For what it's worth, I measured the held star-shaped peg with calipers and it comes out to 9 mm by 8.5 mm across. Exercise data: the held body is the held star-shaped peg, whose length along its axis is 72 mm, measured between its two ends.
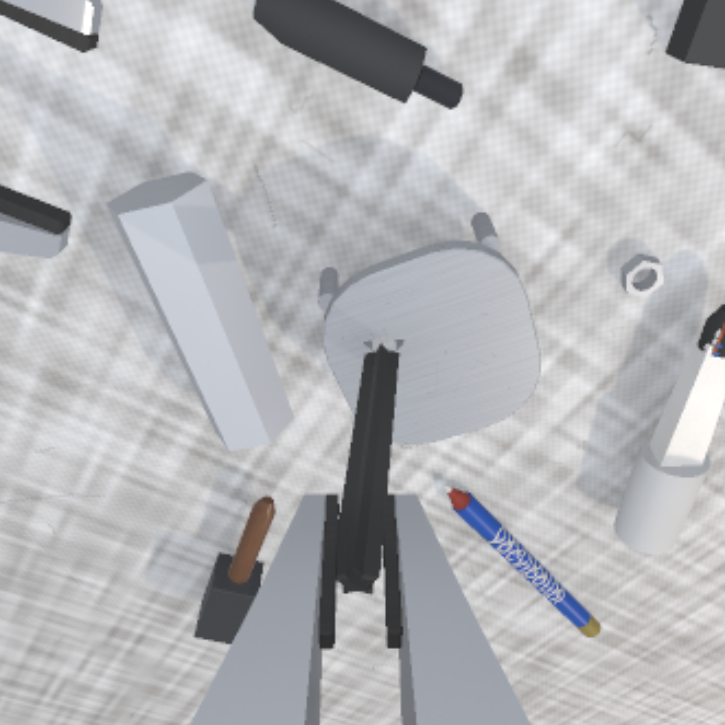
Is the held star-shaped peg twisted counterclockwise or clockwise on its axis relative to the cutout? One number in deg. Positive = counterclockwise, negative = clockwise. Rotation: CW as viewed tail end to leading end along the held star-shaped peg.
3
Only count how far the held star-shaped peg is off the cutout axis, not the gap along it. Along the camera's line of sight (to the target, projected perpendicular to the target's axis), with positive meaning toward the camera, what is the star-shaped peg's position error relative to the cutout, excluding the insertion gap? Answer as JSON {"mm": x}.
{"mm": -1.9}
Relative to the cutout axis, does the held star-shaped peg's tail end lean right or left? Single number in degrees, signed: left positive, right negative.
6
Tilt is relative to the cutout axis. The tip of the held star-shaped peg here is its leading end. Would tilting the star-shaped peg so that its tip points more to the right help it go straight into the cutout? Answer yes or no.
no
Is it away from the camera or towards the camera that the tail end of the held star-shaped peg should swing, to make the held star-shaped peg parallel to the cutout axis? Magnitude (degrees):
towards, 2°
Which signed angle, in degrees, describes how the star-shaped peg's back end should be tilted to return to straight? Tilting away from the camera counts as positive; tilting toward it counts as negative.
-2°
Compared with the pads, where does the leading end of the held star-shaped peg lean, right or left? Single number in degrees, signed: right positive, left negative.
5
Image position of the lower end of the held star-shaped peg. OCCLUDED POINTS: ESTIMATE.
[382, 356]
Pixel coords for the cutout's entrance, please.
[384, 347]
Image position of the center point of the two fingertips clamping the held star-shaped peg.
[360, 501]
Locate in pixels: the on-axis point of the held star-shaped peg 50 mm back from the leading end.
[365, 496]
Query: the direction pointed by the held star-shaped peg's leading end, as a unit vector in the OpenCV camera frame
[0.07, -0.68, 0.73]
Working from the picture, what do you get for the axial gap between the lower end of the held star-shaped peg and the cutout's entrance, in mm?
1.4 mm
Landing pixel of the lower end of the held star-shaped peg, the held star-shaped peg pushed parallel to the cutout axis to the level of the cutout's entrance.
[382, 353]
